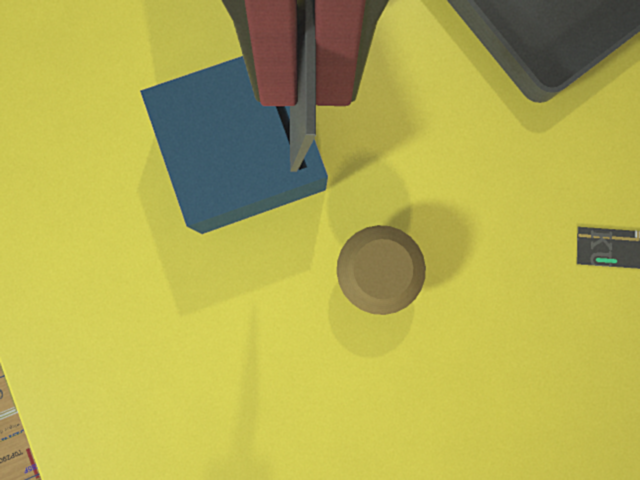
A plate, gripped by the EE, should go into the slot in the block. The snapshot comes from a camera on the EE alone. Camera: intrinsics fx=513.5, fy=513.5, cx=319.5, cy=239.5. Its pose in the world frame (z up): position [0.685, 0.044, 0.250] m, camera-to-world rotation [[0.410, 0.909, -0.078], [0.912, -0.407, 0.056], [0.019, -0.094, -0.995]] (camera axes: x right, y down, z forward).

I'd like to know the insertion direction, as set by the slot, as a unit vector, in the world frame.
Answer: [0.00, 0.00, -1.00]
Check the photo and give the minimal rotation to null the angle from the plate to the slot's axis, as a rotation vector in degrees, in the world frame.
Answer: [2, -8, 0]
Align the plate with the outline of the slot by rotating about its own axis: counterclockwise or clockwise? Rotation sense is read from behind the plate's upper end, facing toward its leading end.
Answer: counterclockwise
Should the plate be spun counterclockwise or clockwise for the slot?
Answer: Counterclockwise
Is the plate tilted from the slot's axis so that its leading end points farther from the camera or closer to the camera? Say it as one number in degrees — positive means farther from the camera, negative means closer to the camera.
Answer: 7
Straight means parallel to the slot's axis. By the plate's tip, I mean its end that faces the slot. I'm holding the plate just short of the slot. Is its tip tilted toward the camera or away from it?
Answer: Away from the camera.
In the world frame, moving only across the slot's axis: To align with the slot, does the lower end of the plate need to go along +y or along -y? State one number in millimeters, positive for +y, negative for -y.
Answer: -0.9
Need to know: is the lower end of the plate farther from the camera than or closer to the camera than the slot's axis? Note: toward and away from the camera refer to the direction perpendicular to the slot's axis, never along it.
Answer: closer
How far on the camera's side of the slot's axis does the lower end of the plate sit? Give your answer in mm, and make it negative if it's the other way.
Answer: 10.6
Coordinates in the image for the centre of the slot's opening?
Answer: (283, 116)
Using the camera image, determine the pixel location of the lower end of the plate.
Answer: (293, 103)
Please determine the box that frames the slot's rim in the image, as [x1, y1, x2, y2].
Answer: [260, 63, 307, 170]
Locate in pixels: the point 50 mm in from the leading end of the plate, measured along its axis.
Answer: (303, 55)
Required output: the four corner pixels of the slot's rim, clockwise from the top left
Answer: (260, 66), (269, 63), (307, 167), (298, 170)
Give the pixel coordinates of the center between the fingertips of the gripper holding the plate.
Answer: (305, 63)
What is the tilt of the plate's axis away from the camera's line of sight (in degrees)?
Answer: 14 deg
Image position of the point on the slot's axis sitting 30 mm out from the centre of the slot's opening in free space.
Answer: (279, 89)
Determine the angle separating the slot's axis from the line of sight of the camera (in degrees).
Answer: 19 deg
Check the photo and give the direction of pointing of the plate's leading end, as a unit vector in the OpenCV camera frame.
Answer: [-0.10, -0.02, 0.99]
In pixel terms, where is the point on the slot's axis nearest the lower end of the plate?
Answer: (277, 75)
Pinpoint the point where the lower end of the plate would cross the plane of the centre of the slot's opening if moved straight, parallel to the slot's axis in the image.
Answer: (296, 138)
